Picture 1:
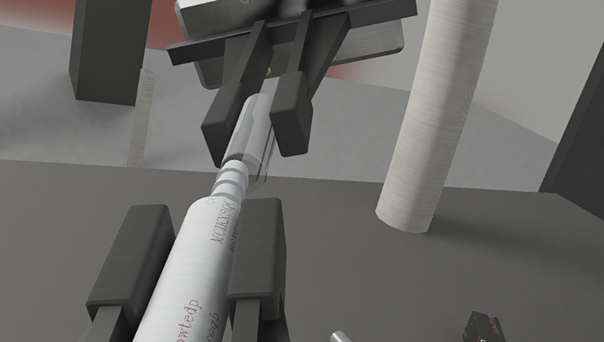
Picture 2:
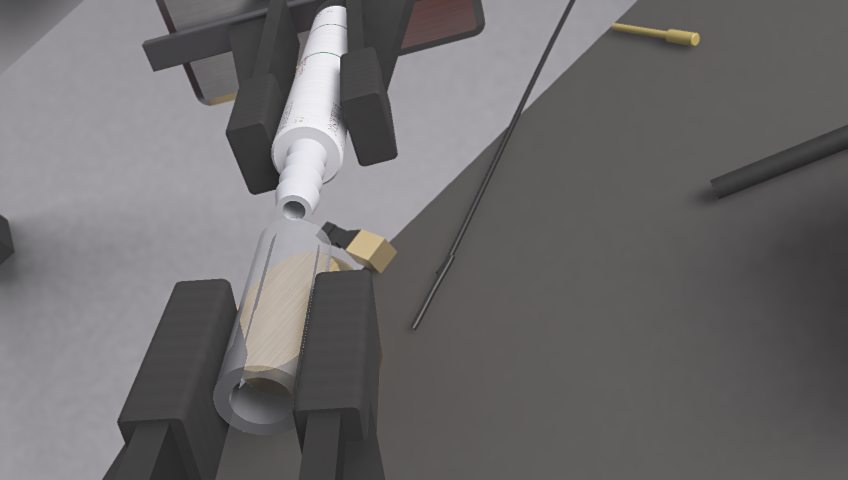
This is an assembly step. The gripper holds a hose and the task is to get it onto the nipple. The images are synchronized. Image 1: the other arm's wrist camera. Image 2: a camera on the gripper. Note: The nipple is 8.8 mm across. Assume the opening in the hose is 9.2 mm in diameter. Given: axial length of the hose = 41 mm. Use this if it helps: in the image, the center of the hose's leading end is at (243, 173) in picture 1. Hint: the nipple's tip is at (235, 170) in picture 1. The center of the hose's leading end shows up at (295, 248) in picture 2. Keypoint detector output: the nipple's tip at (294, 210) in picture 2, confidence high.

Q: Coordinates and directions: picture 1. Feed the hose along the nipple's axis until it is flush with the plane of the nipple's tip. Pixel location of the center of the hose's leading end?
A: (239, 184)

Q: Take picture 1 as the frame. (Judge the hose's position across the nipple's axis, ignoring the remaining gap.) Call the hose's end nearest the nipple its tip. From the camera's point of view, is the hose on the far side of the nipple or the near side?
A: The far side

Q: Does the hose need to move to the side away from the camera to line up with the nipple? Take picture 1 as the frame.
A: No

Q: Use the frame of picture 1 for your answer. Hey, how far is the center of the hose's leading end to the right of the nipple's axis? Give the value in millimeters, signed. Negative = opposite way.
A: 2.3

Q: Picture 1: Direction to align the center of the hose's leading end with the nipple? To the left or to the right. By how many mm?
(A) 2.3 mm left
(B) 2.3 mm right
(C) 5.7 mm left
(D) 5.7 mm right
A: A

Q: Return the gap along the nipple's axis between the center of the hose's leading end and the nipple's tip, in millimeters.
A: 6.1

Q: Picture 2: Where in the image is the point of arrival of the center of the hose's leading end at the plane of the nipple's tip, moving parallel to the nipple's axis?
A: (299, 231)

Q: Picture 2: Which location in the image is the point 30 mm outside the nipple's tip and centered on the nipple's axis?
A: (271, 305)

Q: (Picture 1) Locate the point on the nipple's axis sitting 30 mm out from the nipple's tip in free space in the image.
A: (252, 121)
